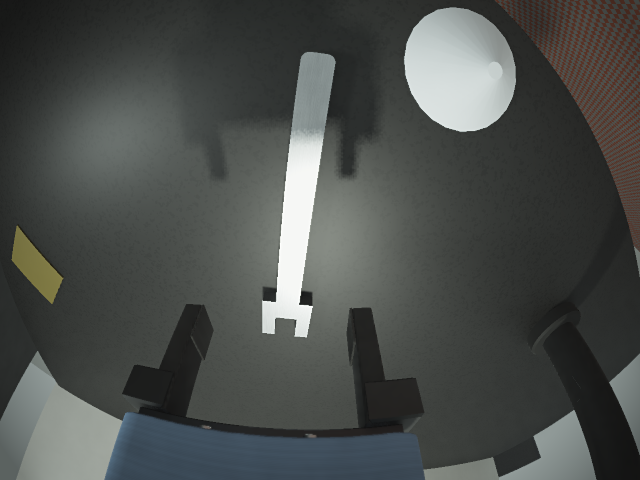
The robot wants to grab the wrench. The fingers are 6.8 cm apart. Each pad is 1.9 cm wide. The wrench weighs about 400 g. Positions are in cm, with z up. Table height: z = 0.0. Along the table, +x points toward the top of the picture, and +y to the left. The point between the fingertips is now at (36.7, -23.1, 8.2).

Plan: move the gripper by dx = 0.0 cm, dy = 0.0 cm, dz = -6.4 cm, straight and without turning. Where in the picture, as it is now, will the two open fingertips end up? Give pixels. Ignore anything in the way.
(236, 245) and (338, 246)

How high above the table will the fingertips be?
1.8 cm

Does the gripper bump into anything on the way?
No.

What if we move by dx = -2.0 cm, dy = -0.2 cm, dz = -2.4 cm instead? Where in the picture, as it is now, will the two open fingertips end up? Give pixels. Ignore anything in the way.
(231, 310) and (345, 312)

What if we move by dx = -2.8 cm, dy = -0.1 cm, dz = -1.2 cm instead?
(229, 334) and (345, 337)

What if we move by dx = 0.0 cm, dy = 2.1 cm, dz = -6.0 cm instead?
(205, 249) and (305, 250)

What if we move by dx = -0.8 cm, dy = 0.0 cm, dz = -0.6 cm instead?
(216, 319) and (346, 322)

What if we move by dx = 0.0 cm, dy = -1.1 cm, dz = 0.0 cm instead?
(230, 319) and (371, 320)

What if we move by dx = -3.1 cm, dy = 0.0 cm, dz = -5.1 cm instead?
(240, 293) and (338, 294)

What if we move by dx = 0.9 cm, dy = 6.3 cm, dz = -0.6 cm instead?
(113, 289) and (217, 297)

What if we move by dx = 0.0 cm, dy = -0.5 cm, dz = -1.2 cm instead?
(224, 301) and (355, 303)
